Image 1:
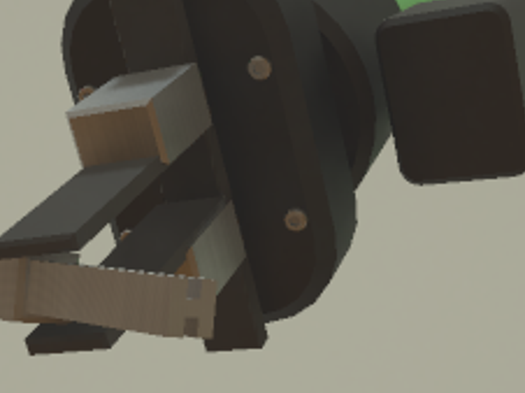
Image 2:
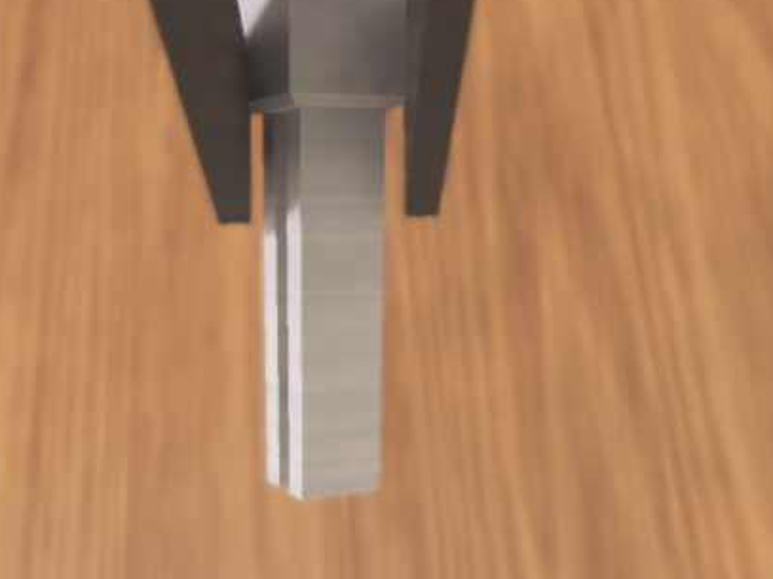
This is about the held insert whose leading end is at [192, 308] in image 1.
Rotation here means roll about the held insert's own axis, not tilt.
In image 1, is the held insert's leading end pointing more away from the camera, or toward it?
Toward

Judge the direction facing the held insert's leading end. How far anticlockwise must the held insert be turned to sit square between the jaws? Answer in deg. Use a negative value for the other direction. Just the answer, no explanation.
28

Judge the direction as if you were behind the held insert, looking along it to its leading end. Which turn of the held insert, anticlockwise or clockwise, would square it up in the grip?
Clockwise
